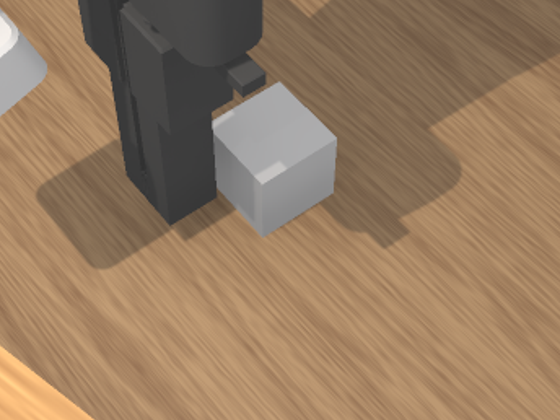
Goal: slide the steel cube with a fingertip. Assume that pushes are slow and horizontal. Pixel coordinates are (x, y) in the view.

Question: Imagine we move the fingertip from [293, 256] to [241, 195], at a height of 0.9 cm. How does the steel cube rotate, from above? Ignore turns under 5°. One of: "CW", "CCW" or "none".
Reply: CW
